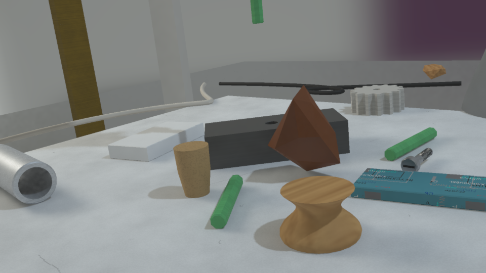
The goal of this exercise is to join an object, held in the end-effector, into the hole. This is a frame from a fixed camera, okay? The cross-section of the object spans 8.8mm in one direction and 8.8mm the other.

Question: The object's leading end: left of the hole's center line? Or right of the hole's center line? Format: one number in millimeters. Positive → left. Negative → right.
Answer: 3.0
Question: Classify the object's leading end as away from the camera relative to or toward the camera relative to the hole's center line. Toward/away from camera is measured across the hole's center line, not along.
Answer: Away
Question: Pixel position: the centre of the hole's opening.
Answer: [271, 122]
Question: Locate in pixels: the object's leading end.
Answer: [258, 23]
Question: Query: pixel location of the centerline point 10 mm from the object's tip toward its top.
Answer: [256, 10]
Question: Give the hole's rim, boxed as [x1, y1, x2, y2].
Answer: [265, 120, 278, 124]
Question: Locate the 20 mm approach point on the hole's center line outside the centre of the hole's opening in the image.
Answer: [269, 97]
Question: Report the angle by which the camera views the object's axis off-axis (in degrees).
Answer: 88
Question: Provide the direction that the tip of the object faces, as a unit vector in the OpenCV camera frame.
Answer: [0.10, 0.96, 0.25]
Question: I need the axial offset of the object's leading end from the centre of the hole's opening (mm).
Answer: 77.3
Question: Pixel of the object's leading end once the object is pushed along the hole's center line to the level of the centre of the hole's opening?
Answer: [267, 119]
